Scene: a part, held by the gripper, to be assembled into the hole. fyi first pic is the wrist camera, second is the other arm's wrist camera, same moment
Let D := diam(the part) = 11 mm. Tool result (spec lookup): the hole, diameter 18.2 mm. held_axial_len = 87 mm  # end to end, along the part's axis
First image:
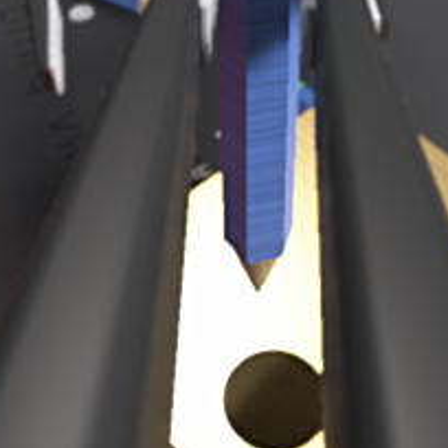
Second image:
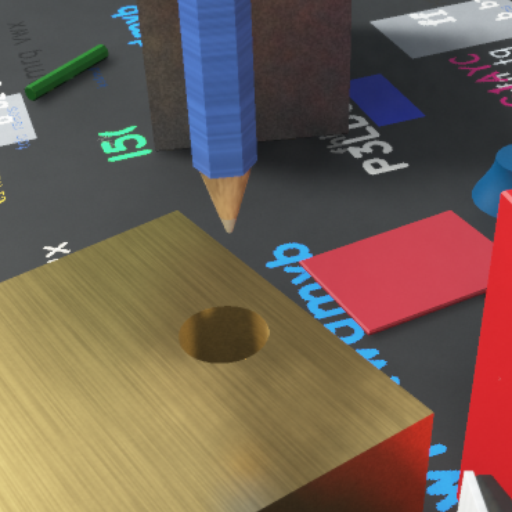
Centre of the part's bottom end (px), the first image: [257, 291]
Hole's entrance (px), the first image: [275, 399]
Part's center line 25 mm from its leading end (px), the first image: [258, 181]
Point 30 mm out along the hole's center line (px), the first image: [278, 283]
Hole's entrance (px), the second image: [223, 333]
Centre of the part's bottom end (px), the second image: [229, 231]
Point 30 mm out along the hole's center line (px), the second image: [212, 203]
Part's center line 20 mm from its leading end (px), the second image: [222, 128]
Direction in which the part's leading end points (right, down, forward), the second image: [0.08, 0.74, 0.67]
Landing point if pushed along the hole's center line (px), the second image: [237, 340]
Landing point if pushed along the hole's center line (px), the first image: [256, 387]

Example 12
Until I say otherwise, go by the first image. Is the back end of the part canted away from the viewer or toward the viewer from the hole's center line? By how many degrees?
0°

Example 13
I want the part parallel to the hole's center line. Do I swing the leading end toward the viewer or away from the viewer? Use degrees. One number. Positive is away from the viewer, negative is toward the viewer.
0

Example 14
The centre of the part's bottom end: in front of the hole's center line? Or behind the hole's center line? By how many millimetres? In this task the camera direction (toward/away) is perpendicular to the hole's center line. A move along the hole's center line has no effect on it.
2 mm behind

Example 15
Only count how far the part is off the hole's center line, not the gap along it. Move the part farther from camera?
No

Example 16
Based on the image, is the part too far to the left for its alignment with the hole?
Yes

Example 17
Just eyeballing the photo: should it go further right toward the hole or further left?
It should go further right.

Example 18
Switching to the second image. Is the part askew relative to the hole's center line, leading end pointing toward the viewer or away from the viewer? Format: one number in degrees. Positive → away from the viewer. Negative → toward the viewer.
0

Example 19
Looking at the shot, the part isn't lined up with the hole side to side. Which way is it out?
Right
